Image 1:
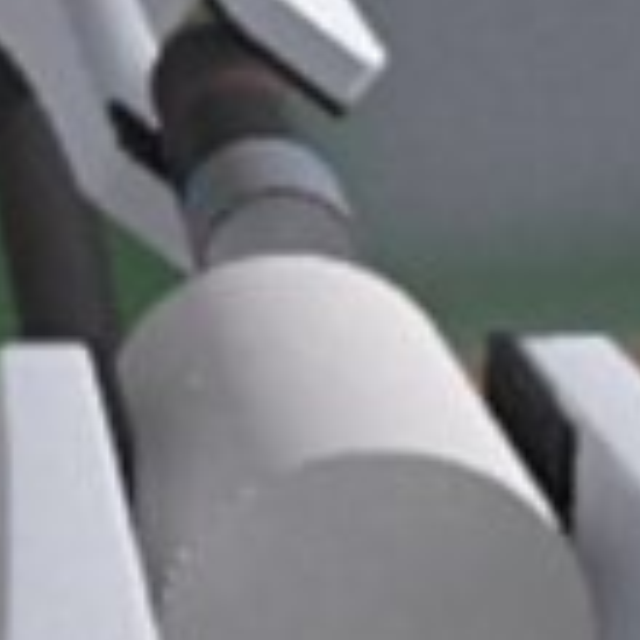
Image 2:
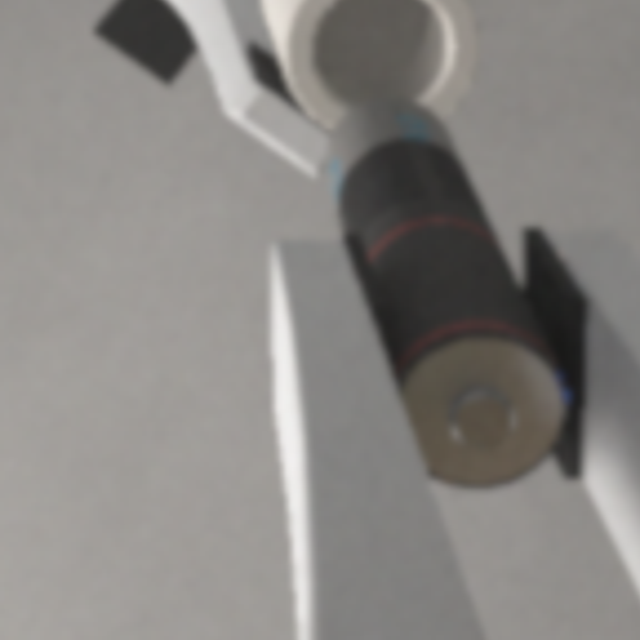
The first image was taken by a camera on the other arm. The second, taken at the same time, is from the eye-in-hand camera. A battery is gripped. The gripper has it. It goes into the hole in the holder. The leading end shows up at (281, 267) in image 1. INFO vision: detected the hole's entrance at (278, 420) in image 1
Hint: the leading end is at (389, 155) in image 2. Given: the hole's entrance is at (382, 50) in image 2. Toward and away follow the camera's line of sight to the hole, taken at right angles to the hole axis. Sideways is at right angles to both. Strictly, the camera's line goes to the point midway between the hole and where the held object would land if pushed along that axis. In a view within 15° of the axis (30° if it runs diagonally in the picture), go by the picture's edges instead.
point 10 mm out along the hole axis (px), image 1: (252, 358)
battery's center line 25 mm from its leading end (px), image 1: (242, 162)
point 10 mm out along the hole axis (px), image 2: (396, 75)
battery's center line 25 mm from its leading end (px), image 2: (426, 261)
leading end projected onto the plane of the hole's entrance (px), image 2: (352, 79)
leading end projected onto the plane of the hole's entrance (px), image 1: (353, 411)
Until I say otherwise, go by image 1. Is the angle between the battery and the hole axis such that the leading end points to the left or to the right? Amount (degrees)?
left, 3°
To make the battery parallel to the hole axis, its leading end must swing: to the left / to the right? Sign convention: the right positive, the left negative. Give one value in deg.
3
